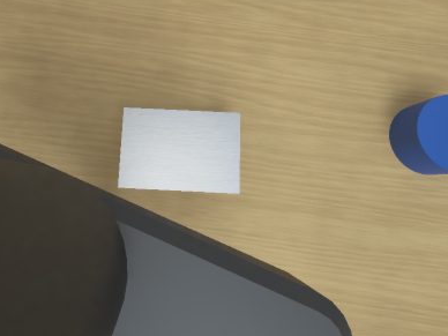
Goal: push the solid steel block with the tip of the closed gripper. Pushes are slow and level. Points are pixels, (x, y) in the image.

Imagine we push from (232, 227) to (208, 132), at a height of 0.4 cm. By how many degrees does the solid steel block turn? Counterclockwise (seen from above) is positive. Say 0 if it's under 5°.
51
